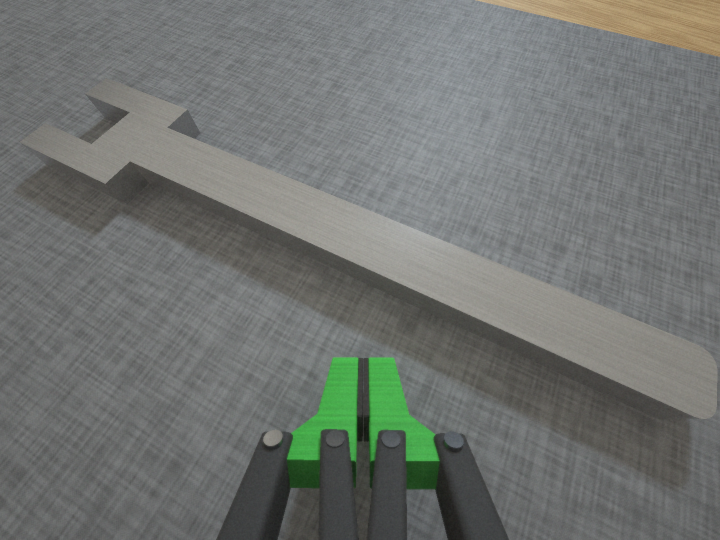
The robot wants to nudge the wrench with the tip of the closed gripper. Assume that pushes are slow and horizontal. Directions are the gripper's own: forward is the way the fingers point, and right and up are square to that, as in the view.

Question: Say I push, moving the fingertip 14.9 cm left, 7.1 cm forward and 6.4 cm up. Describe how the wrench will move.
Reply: It slides along with almost no turn.

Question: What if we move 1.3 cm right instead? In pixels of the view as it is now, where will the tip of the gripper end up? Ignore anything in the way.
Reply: (398, 369)
